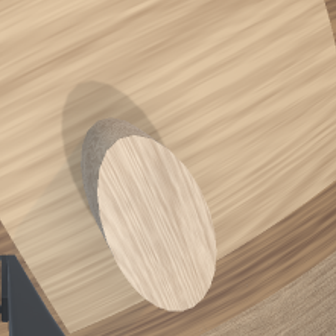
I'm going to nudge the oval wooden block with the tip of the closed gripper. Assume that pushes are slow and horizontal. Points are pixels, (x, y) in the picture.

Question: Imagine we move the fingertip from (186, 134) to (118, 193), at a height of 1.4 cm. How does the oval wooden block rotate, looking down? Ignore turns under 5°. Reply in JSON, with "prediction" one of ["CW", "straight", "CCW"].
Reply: {"prediction": "CCW"}
